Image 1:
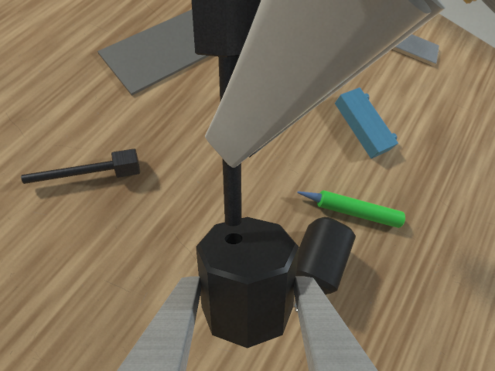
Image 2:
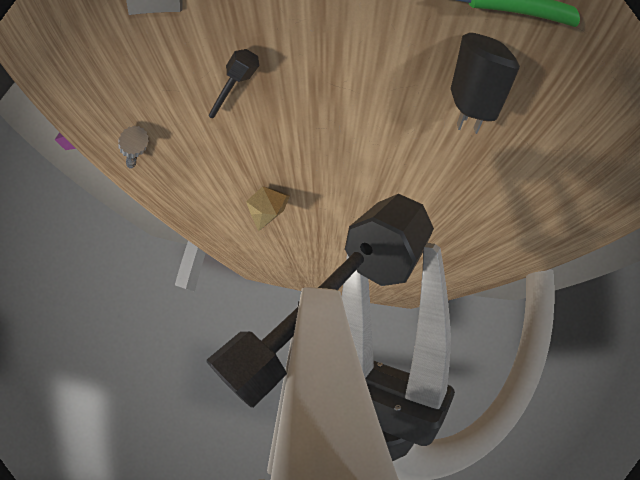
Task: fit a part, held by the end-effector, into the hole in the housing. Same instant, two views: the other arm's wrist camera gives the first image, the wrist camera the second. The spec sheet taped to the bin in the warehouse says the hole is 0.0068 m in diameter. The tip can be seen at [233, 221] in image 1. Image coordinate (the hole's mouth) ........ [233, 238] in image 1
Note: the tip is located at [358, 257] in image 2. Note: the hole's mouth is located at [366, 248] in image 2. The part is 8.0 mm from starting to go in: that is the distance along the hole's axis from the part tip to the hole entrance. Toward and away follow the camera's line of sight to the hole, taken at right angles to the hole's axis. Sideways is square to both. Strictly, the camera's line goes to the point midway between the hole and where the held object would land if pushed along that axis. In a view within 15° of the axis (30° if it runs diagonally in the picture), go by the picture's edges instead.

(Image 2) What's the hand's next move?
It's lined up and straight, so slide it straight in.
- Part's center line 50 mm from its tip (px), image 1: [229, 82]
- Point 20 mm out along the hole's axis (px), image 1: [232, 193]
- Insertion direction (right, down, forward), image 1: [0.00, 0.87, 0.49]
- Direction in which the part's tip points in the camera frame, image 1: [0.00, 0.87, 0.49]
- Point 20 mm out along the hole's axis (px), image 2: [343, 272]
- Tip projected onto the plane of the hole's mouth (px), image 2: [366, 248]
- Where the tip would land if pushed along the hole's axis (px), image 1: [233, 238]
